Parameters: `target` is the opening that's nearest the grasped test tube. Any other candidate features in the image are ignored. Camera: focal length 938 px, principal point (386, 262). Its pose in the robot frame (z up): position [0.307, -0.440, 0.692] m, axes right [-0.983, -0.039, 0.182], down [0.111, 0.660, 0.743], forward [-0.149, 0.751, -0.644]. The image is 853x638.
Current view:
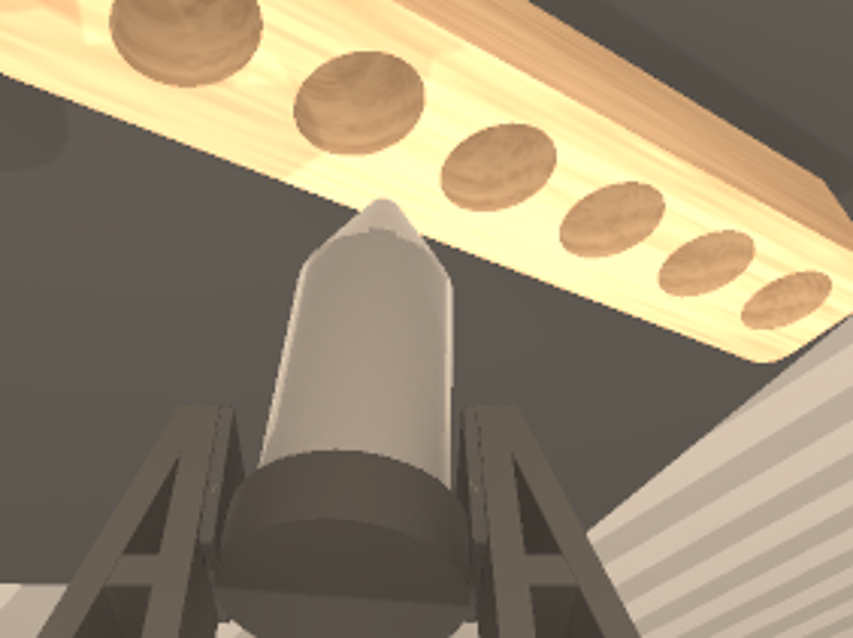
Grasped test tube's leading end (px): (383, 212)
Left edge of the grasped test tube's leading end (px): (366, 214)
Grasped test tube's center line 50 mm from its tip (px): (353, 483)
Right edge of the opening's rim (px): (424, 89)
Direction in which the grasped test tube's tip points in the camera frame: [0.06, -0.63, 0.78]
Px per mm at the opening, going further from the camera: 4.8
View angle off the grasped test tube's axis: 36.2°
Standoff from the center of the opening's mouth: 20 mm
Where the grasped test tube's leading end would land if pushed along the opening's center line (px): (361, 126)
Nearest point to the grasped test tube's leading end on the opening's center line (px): (382, 192)
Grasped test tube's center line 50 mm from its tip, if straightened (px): (461, 519)

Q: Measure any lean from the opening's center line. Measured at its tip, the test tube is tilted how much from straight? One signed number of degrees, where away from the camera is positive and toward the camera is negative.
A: +12.6°

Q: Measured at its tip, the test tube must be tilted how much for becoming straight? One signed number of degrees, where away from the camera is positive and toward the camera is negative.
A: -12.6°

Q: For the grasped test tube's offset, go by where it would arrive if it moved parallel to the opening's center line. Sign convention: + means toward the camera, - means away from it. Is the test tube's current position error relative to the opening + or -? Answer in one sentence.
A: The error is -.

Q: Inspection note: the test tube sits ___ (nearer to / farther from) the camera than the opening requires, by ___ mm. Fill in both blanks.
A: Farther from, 4 mm

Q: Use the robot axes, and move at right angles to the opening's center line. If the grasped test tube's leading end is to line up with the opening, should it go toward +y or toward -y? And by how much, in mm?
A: -y, 4 mm

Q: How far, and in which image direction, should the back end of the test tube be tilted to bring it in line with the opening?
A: 12.0° to the right

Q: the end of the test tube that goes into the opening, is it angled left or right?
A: right

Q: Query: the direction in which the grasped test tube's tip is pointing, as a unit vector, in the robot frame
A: [-0.25, 0.16, -0.95]
